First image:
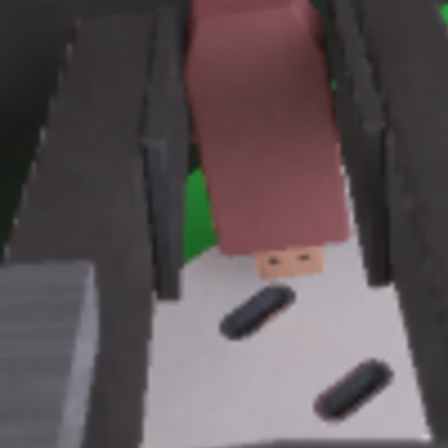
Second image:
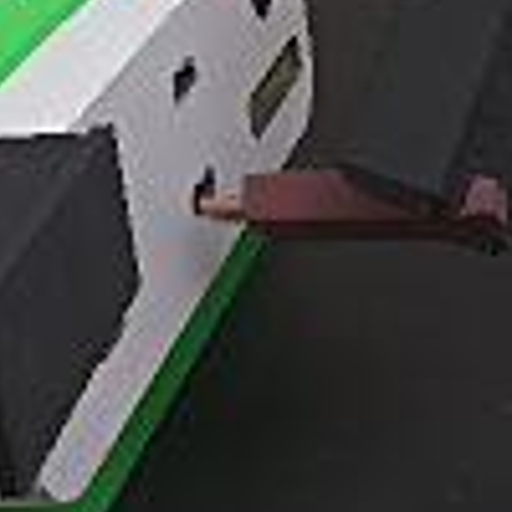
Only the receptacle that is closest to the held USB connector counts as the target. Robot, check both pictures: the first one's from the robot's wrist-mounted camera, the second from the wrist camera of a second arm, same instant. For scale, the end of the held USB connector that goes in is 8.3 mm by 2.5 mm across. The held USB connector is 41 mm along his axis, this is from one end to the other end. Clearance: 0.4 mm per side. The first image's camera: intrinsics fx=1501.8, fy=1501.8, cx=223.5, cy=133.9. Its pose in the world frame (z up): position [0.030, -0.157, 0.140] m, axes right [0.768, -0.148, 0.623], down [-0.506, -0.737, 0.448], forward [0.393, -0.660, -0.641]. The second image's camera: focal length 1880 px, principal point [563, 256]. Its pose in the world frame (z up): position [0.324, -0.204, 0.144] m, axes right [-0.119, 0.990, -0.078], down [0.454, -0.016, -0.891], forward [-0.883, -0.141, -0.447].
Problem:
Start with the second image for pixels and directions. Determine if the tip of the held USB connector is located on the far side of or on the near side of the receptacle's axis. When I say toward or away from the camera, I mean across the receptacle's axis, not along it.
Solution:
near side
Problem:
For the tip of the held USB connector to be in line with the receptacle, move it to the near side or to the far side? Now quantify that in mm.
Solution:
5 mm to the far side
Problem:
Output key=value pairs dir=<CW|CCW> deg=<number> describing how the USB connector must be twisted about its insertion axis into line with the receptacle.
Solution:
dir=CCW deg=38
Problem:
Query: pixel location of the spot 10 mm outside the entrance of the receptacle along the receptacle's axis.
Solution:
[272, 190]
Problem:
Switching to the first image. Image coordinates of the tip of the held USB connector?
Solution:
[291, 270]
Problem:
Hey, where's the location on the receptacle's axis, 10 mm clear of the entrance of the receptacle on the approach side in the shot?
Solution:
[246, 254]
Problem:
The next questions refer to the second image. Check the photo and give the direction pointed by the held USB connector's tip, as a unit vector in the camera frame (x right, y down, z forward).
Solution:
[-0.99, 0.02, 0.14]
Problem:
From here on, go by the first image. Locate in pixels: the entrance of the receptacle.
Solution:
[257, 311]
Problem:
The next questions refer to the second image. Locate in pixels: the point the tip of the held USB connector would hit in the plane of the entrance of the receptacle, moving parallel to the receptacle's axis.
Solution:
[191, 210]
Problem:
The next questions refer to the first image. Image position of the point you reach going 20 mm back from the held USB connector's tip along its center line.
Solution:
[270, 148]
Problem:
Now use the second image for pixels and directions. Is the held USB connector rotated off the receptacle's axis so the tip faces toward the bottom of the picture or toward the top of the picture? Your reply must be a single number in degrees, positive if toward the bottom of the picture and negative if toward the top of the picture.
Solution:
0
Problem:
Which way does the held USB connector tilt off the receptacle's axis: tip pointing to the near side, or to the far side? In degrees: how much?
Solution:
0 degrees
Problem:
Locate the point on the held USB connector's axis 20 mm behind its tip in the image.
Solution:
[351, 207]
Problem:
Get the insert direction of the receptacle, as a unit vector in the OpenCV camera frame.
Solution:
[-0.99, 0.02, 0.14]
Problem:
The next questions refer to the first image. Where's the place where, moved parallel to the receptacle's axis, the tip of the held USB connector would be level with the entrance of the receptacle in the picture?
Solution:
[294, 285]
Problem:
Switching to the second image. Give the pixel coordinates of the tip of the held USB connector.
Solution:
[209, 209]
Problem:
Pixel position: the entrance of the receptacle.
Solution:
[204, 192]
